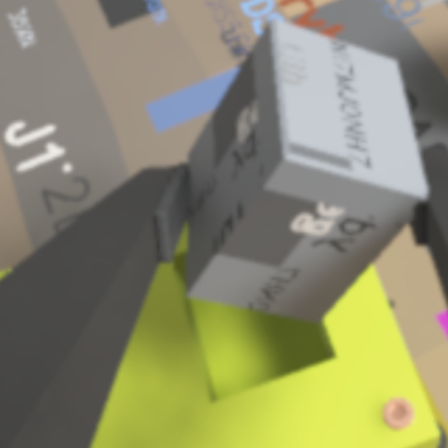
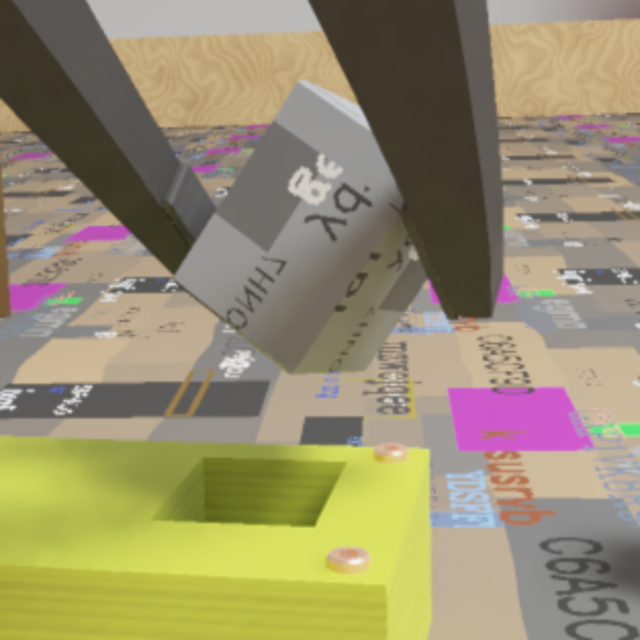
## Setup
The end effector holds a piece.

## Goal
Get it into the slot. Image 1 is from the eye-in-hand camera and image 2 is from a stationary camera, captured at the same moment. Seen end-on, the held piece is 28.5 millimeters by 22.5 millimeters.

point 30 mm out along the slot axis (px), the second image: [246, 290]
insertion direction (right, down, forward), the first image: [0.04, 0.53, 0.84]
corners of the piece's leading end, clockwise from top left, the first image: [189, 161], [299, 190], [314, 321], [189, 295]
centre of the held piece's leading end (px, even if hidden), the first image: [249, 238]
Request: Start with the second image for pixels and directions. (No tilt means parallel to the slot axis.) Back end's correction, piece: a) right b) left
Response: b
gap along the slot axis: 23.9 mm
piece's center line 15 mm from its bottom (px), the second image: [327, 245]
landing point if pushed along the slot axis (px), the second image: [276, 486]
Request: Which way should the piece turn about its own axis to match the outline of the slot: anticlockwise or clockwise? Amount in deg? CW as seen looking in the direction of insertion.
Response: 16° anticlockwise
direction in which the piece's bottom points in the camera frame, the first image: [-0.48, 0.66, 0.58]
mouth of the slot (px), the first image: [251, 305]
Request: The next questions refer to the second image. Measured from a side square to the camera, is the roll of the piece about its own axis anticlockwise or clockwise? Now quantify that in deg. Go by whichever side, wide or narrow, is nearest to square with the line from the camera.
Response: 20° clockwise
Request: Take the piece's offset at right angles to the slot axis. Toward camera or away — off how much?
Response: 0.9 mm away from the camera.
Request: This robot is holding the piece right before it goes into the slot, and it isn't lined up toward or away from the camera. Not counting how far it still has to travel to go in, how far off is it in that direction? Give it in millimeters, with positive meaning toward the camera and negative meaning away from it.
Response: -0.9 mm
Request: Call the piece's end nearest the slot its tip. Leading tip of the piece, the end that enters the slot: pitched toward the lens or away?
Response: Away
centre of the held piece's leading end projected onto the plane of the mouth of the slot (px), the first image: [264, 291]
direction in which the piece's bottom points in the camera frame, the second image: [-0.53, 0.82, 0.20]
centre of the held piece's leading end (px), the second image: [271, 330]
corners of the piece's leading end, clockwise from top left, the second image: [176, 284], [256, 292], [358, 371], [289, 374]
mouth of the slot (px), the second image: [254, 489]
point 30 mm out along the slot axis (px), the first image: [229, 237]
